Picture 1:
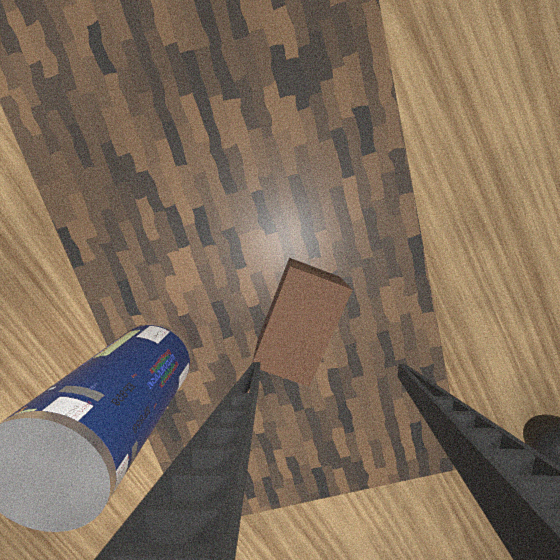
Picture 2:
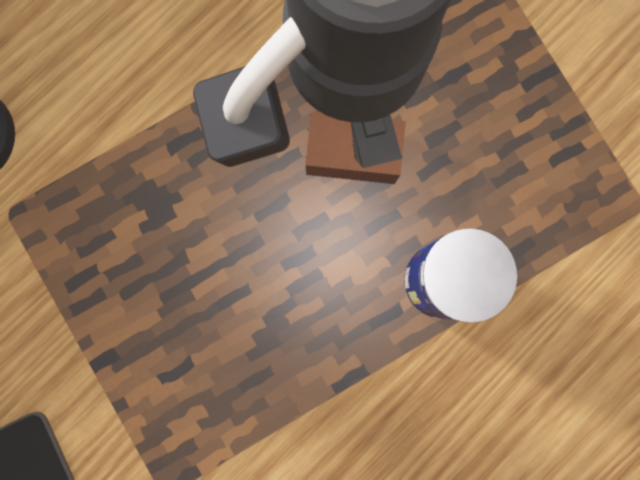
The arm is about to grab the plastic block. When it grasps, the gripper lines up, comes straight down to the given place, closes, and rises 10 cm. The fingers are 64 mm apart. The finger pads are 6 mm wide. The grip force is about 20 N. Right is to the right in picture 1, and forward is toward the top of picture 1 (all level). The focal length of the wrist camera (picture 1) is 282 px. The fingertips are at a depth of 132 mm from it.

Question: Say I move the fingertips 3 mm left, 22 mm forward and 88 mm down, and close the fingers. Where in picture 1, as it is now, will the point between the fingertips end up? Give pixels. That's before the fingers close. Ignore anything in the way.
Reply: (307, 283)

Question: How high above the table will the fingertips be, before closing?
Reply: 25 mm

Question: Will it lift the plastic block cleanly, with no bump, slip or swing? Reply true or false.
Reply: true

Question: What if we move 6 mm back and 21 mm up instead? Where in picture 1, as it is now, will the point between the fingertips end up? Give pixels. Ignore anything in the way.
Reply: (336, 411)

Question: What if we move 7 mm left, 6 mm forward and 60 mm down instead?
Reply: (304, 314)
